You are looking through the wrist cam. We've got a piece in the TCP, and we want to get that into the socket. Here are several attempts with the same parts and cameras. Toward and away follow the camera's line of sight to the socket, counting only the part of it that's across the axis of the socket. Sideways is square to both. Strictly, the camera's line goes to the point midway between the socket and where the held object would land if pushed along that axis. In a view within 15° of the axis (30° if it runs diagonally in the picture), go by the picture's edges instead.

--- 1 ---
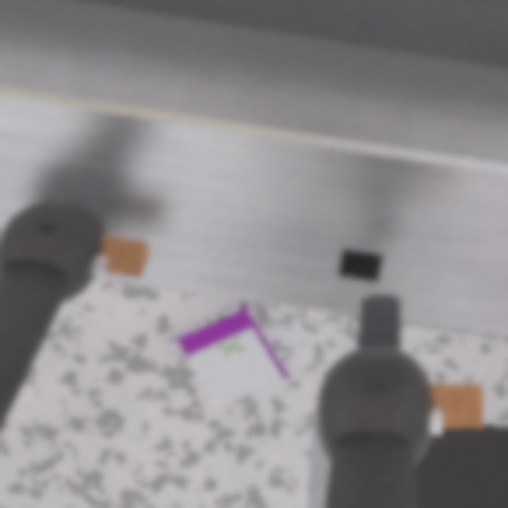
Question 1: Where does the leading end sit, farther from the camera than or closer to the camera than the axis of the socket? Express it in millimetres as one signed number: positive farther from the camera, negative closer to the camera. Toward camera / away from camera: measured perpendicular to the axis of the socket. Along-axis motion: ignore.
0
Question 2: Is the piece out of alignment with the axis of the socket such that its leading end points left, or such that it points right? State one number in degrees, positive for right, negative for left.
1
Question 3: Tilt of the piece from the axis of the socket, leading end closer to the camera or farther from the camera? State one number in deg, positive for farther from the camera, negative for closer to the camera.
0

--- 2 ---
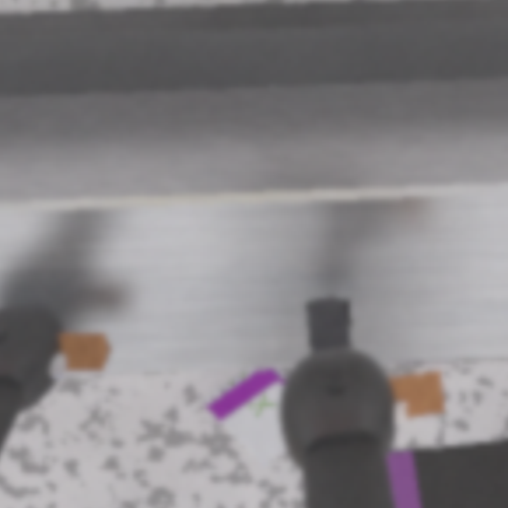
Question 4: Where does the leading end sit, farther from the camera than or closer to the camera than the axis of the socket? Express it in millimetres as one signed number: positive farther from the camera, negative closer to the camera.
-3
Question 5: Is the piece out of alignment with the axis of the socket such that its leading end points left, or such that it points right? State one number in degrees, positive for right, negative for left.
-8
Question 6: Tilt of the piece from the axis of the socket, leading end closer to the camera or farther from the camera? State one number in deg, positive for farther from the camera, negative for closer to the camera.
1

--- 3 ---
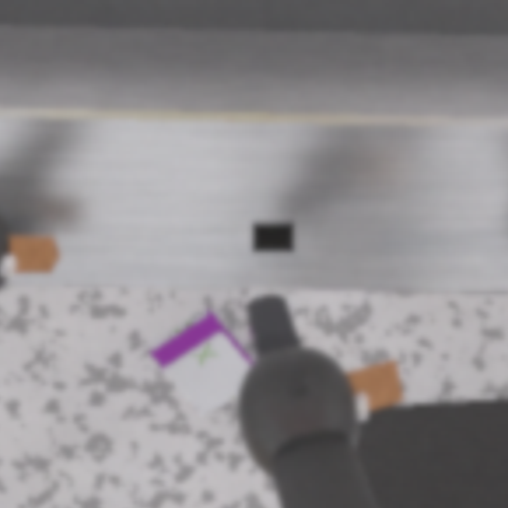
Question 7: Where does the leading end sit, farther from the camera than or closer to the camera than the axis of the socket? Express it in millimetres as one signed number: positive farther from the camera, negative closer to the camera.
3
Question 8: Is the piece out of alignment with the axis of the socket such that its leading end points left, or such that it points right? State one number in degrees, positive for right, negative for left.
-17

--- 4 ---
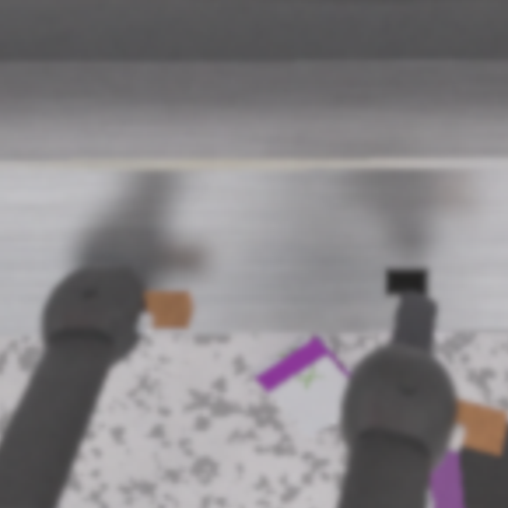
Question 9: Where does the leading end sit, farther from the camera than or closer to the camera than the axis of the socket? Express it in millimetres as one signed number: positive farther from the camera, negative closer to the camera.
-1
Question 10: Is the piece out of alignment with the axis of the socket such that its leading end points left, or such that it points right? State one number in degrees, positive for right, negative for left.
6
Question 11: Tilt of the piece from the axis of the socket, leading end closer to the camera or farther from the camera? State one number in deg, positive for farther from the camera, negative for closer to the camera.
0

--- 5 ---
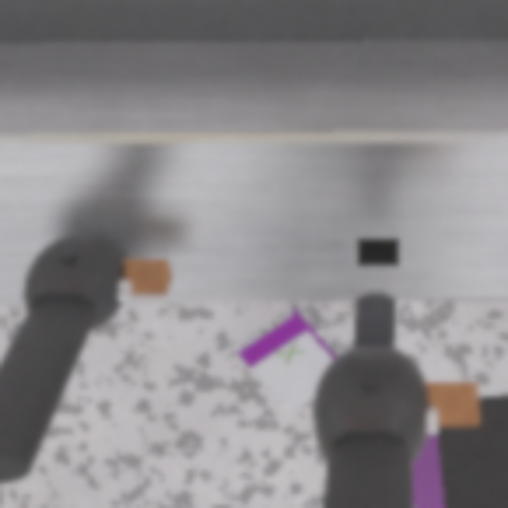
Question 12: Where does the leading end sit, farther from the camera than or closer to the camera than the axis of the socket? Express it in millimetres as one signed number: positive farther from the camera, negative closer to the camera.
0
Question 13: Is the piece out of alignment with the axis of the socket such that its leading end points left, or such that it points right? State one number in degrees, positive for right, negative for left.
0
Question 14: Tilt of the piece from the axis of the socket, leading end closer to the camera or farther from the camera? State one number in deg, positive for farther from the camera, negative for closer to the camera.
0

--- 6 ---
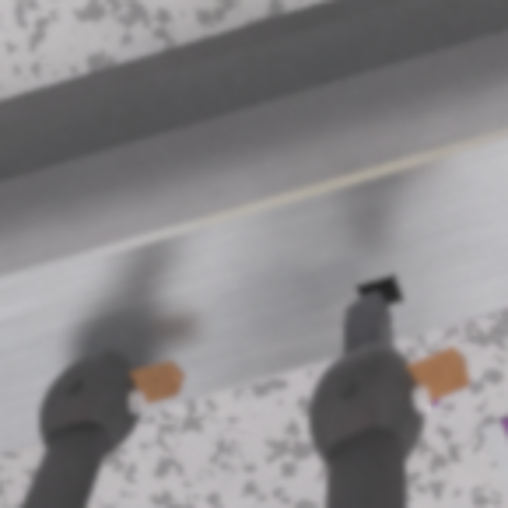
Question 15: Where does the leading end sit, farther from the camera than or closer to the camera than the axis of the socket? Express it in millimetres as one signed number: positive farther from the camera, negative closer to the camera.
-3
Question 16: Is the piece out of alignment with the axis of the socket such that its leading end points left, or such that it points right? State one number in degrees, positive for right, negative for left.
-1
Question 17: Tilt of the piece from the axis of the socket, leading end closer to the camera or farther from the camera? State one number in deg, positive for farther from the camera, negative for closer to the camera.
0

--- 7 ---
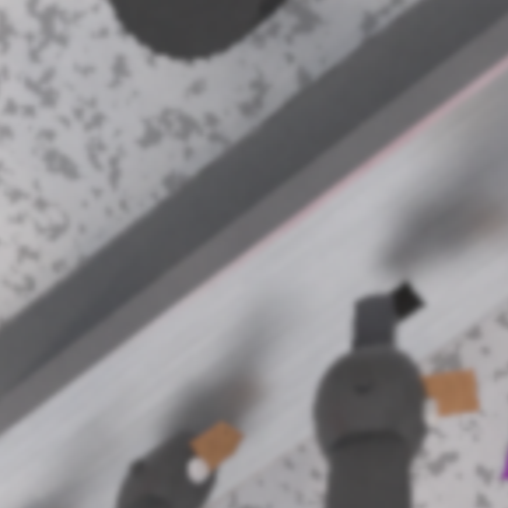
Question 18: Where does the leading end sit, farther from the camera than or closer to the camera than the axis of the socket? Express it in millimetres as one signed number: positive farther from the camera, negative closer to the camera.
-2
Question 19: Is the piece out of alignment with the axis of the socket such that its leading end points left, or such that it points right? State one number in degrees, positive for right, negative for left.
-12
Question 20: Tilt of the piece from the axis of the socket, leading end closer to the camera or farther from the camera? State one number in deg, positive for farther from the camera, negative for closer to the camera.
-2

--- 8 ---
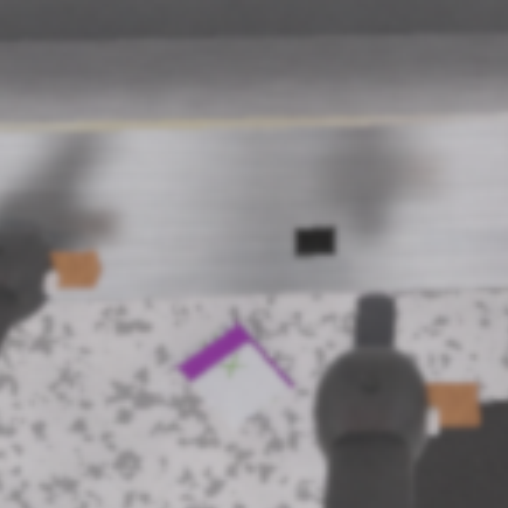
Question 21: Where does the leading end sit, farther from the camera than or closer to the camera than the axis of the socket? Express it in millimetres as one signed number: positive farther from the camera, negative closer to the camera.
3
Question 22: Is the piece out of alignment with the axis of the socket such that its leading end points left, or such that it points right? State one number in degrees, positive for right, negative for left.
2
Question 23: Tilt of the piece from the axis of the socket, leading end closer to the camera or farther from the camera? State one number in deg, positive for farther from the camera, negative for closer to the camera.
-2
